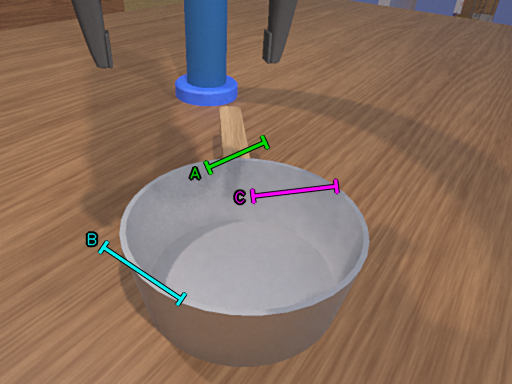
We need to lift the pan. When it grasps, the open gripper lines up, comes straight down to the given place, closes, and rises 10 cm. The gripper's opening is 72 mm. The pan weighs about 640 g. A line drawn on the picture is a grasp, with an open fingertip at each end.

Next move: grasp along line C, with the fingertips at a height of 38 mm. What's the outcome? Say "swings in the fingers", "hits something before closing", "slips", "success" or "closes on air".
swings in the fingers
